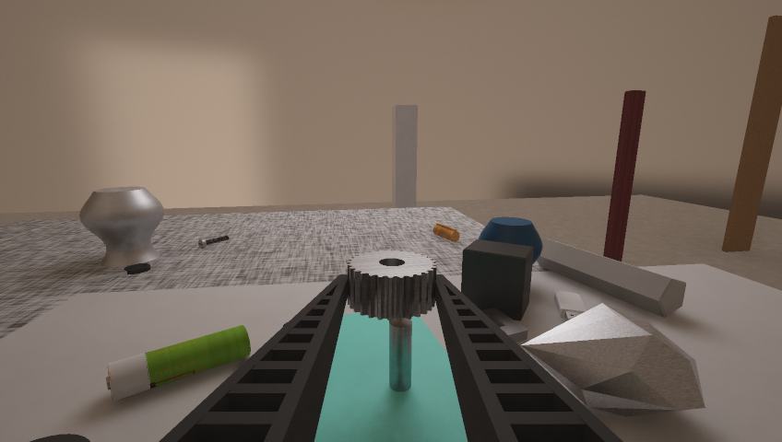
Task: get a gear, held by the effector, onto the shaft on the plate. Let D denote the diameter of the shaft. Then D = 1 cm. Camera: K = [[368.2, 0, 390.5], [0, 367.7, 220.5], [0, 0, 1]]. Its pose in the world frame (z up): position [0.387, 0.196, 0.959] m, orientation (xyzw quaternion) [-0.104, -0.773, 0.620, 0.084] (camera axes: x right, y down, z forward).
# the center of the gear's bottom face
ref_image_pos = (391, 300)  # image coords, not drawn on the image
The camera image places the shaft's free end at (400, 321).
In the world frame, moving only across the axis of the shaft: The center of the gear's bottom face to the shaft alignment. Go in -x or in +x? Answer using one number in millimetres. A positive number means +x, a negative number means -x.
-3.8
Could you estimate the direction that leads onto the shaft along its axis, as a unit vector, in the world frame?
[0.00, 0.00, -1.00]
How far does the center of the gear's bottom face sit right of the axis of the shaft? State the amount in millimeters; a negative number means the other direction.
-4.1
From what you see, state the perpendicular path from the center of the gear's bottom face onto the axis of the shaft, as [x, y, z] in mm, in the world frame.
[-3.8, 1.6, 0.0]
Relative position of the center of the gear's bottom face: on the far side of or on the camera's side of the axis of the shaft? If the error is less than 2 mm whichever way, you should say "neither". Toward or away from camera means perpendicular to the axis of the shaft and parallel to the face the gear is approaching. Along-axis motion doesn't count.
neither
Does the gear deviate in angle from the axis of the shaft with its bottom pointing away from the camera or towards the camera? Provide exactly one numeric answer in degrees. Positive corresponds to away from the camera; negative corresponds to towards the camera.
-1
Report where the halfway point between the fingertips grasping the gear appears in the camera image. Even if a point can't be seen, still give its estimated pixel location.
(390, 280)
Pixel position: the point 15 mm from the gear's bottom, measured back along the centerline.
(391, 267)
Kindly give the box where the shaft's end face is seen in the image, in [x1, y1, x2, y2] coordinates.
[389, 316, 412, 327]
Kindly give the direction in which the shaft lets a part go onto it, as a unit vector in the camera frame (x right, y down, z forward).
[0.00, 0.98, 0.22]
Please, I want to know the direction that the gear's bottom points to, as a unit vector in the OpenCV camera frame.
[-0.02, 0.98, 0.20]
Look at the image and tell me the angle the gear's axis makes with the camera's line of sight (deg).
66°
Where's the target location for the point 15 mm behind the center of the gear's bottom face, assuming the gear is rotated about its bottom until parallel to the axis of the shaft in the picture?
(391, 267)
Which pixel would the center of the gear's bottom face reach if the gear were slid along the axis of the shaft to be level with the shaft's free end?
(391, 321)
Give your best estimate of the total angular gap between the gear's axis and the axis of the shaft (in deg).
1°
